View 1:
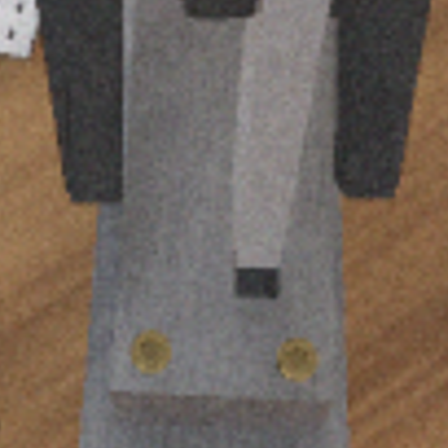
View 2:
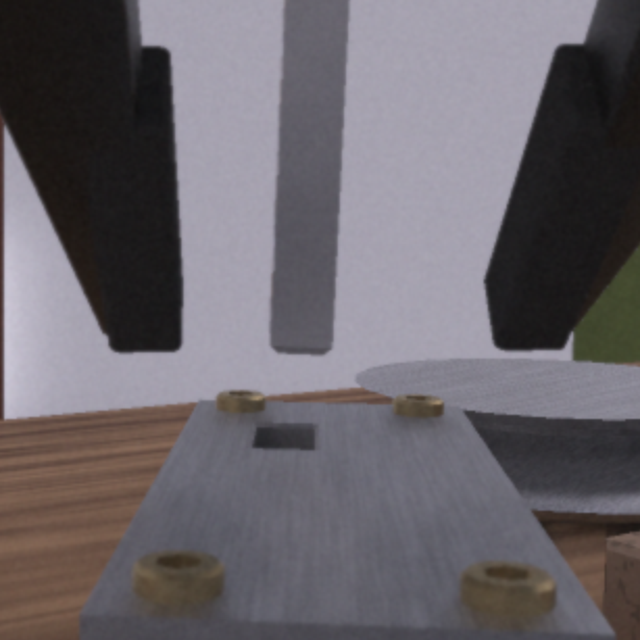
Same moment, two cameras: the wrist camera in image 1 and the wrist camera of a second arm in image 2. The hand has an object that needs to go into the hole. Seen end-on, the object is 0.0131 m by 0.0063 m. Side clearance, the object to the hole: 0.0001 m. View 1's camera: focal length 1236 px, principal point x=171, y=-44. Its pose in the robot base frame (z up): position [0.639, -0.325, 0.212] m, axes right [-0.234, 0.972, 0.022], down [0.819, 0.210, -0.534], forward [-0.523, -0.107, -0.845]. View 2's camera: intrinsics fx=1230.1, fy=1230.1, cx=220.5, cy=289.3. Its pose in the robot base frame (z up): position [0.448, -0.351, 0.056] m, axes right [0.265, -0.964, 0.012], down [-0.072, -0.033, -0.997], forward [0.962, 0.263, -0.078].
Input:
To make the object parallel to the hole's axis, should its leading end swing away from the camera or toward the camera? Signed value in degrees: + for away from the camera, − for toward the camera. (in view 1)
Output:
+0.9
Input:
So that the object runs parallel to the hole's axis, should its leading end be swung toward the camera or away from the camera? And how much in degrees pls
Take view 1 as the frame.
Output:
away, 0.9 deg
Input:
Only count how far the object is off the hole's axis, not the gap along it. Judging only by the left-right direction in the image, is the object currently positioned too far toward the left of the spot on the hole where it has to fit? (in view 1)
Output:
Yes
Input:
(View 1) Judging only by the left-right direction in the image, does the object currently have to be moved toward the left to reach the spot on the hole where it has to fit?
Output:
No
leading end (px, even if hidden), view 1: x=254, y=225
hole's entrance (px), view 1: x=258, y=252
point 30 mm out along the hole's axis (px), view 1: x=277, y=176
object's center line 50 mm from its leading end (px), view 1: x=277, y=57
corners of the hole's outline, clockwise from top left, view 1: x=237, y=208, x=279, y=211, x=280, y=297, x=236, y=294
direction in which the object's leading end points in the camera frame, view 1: [0.00, 0.55, 0.83]
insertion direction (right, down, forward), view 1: [-0.02, 0.53, 0.85]
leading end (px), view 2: x=298, y=346
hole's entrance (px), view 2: x=284, y=435
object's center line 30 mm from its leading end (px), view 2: x=312, y=58
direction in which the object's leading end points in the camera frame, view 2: [-0.04, 0.99, 0.10]
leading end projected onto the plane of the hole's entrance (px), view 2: x=297, y=436
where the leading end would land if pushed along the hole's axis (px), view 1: x=249, y=247
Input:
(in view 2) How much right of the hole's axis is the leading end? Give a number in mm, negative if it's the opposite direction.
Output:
+1.4
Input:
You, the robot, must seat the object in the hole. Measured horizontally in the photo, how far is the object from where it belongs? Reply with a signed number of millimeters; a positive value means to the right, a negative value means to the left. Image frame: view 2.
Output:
+1.4 mm
